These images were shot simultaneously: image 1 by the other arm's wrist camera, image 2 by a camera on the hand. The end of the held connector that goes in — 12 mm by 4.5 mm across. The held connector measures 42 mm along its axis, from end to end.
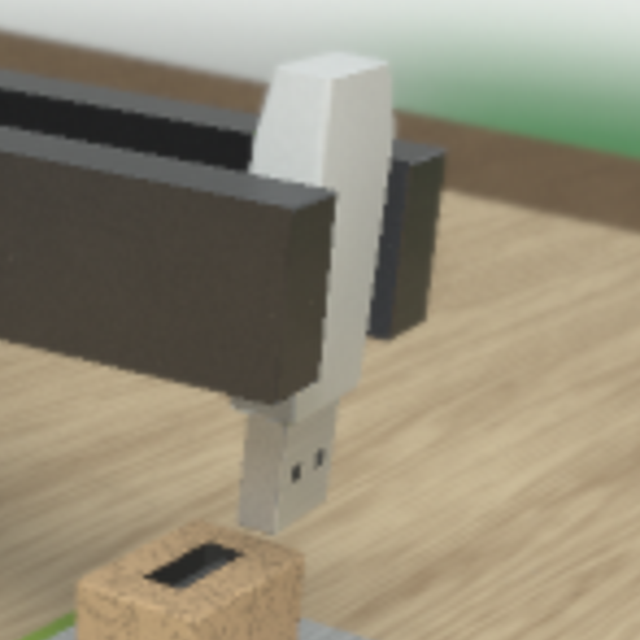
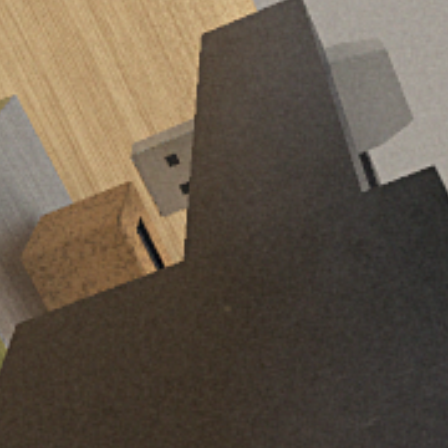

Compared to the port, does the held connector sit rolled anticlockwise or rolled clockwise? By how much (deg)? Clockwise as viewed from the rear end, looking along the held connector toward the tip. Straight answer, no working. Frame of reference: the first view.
Anticlockwise, 4°

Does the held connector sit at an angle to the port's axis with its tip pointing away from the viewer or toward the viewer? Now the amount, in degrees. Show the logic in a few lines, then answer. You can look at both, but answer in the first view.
If it were straight, the held connector would be seen about 69° from end-on
It's seen about 68° from end-on
Its rear end leans 69 - 68 = 1° toward the viewer, so its tip points away from the viewer
So: Away, 1°

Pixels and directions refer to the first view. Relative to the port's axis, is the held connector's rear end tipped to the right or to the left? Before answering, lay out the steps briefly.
Tip at (281, 513)
30 mm back along its center line: (317, 206)
If it were straight, that would be at (308, 204)
The difference has a component of 9.3 px to the right
At about 10.81 px/mm, that's 9.3 / 10.81 = 0.9 mm
Its rear end leans asin(0.9 / 30) = 2° that way, so its tip points to the left
So: Right

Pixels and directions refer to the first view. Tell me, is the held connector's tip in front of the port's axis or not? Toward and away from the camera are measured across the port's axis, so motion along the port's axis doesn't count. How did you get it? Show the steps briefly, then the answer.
The first view: tip at (281, 513), port at (194, 565)
The second view: tip at (146, 181), port at (154, 255)
Let g be the gap along the axis, d the offset away from the first view's camera, and s the offset to the right in the first view
s ≈ 8.4 mm
In the first view it looks 5.8 mm out along the axis: 0.92 g + 0.39 d - 0.01 s = 5.8
In the second view it looks 2.6 mm out along the axis: 0.95 g - 0.25 d + 0.16 s = 2.6
Solving: g = 3.3 mm, d = 7.4 mm
So: No

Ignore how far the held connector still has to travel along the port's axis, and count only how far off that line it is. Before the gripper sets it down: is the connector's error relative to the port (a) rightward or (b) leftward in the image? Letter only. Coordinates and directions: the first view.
a

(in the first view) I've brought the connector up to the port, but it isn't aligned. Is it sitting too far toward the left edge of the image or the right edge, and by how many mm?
The right edge, 8.4 mm
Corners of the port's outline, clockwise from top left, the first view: (139, 577), (207, 540), (247, 553), (180, 591)
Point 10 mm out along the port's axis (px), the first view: (200, 468)
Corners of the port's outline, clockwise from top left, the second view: (140, 215), (172, 279), (169, 296), (136, 230)
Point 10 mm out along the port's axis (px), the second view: (212, 233)
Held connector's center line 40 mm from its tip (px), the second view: (384, 84)
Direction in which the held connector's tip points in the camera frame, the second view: [-0.92, 0.39, 0.09]
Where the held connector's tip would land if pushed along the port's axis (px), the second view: (128, 188)
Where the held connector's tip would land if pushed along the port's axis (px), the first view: (279, 542)
